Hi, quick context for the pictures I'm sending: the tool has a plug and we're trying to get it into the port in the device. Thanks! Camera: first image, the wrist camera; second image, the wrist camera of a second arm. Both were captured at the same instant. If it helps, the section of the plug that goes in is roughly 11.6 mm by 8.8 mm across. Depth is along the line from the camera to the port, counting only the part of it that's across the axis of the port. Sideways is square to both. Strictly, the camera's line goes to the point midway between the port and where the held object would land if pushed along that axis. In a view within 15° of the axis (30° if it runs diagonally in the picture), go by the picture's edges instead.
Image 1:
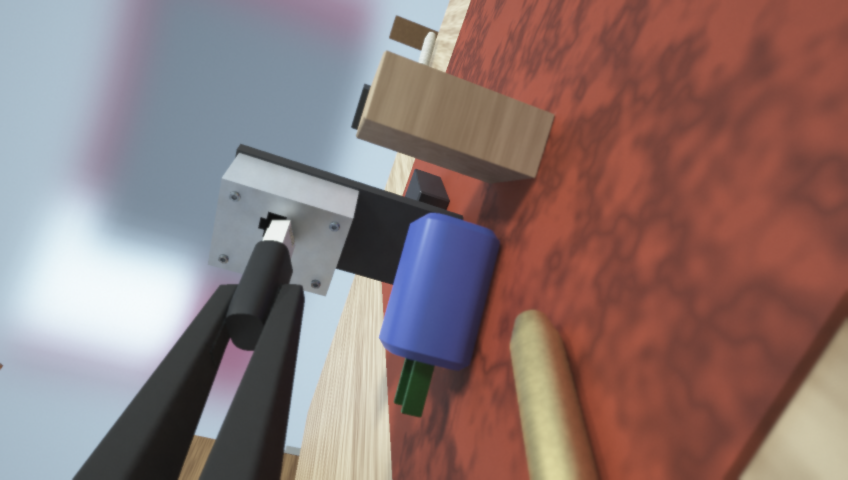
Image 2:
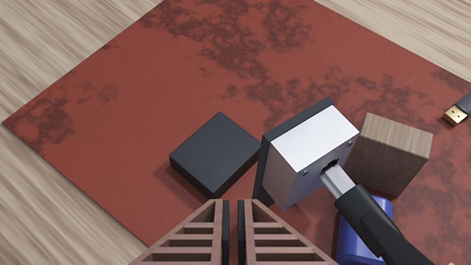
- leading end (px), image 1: (284, 232)
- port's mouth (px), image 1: (274, 227)
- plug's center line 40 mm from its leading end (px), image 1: (254, 311)
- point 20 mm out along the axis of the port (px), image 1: (260, 259)
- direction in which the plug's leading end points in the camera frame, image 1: [0.01, -0.62, 0.79]
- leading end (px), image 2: (329, 171)
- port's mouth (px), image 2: (329, 166)
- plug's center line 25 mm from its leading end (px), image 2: (359, 209)
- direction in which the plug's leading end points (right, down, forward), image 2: [-0.53, -0.73, 0.43]
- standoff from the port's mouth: 1.4 mm
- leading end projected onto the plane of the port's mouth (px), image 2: (327, 170)
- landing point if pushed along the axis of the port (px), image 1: (284, 230)
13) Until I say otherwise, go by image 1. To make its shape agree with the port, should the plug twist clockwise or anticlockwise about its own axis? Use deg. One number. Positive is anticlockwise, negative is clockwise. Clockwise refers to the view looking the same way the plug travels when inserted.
-21
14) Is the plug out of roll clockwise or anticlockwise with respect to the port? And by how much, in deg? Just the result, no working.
anticlockwise, 21°
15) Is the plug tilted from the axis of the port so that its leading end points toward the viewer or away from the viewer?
toward
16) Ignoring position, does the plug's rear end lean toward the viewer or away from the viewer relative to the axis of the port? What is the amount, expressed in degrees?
away, 3°
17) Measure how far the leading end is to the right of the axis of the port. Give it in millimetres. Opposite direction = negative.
+4.0
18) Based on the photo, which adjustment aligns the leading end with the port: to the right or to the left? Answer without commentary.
left
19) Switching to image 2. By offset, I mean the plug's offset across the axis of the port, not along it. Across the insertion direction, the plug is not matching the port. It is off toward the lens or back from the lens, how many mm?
Back from the lens, 3.3 mm.
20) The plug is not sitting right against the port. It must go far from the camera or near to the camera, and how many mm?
Near to the camera, by 3.3 mm.
